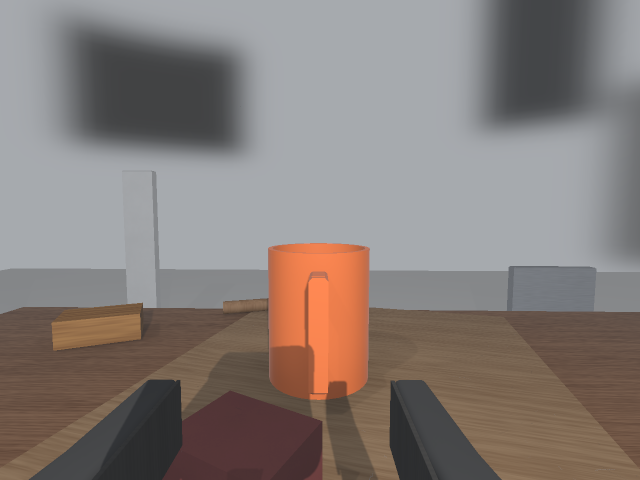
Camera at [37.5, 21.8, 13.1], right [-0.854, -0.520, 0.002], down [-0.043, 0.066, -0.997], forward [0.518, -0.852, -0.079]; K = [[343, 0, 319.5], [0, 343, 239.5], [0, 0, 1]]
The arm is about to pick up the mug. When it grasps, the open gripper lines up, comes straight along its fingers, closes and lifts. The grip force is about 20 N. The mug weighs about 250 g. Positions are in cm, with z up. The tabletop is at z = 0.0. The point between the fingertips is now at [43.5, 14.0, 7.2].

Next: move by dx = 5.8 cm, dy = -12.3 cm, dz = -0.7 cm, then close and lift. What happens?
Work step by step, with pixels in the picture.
Open fingertips: [281, 309] and [371, 309]
Their height above the table: 6.5 cm
Way in: clear.
The fingers overlap it by 2.8 cm from their tips.
Width at the pads: 1.2 cm
Once gripped, the pads press on it head-on.
Weight: about 250 g
Center of mass: [318, 322]
The pads can hold that.
Answer: It's held firmly, and lifts cleanly.
